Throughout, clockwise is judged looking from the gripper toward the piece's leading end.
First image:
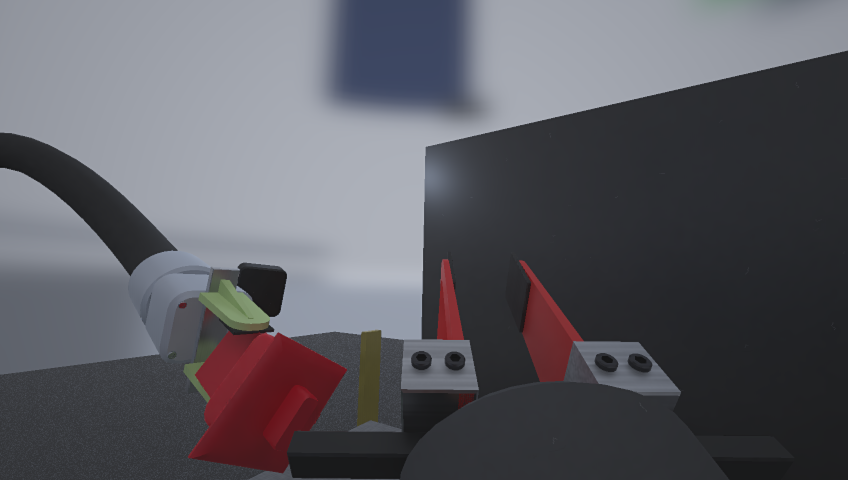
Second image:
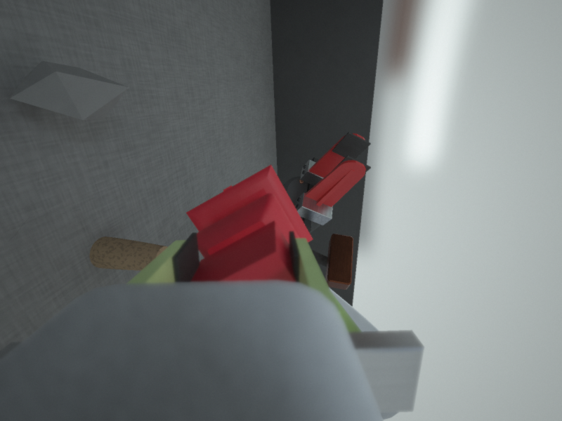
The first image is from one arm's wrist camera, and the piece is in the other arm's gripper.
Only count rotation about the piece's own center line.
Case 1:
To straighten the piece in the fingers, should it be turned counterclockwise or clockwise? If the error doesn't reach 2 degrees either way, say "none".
Clockwise
